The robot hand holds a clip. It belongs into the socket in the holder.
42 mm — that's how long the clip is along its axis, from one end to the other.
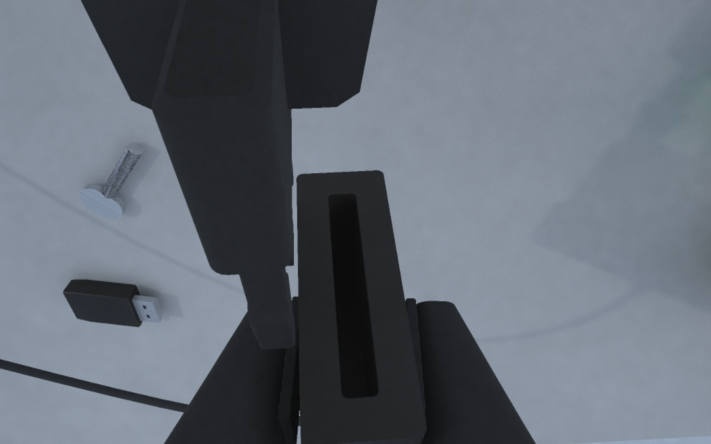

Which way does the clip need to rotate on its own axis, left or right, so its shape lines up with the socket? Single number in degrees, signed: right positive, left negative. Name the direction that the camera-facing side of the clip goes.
0.0

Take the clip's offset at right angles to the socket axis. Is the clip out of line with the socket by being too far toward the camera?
No

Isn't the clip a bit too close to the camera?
No

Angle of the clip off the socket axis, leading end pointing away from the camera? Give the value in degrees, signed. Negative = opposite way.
0.0

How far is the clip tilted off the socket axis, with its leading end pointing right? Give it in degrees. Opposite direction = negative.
0.0
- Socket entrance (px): [350, 280]
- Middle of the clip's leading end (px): [278, 248]
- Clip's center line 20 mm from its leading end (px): [262, 150]
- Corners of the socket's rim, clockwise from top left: [327, 194], [356, 193], [379, 396], [341, 399]
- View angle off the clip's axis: 36.7°
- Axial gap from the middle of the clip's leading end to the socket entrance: 4.6 mm
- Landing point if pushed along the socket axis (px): [281, 265]
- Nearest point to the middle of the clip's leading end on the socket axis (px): [350, 264]
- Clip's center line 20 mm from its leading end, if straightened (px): [262, 150]
